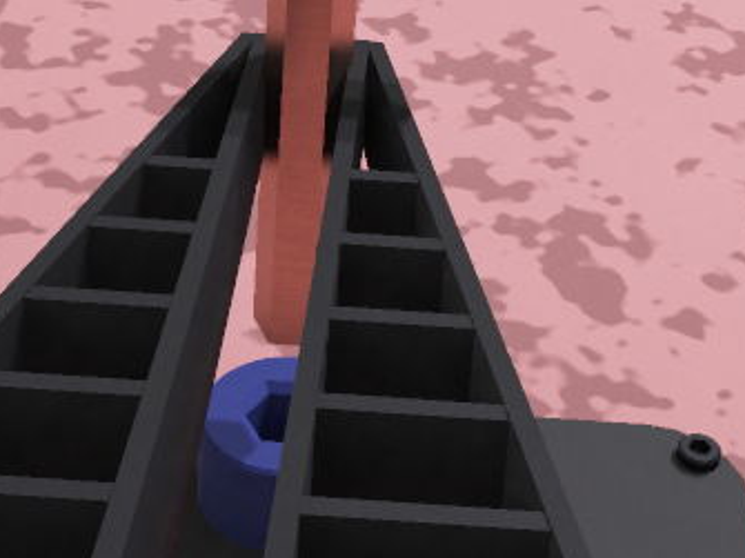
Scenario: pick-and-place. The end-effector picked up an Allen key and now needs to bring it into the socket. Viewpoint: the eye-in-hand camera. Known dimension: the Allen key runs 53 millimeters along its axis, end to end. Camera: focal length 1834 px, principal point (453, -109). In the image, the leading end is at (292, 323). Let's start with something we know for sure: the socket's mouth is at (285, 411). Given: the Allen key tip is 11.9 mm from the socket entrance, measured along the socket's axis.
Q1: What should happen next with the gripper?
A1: Swing the Allen key's back end 5.2° farther from the camera, pivoting on its leading end. Move the Allen key 1 mm farther from the camera. Then guide it straight in.
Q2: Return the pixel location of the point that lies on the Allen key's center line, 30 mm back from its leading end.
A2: (307, 85)
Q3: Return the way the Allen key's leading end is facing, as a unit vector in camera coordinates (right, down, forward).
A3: [-0.09, 0.85, 0.51]
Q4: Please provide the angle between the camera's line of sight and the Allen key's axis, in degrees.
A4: 45.5°
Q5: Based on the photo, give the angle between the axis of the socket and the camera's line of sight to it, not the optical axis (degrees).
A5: 48.1°
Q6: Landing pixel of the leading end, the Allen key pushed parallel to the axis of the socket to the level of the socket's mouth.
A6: (288, 415)
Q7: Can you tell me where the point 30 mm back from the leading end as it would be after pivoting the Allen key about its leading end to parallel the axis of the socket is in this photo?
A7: (304, 68)
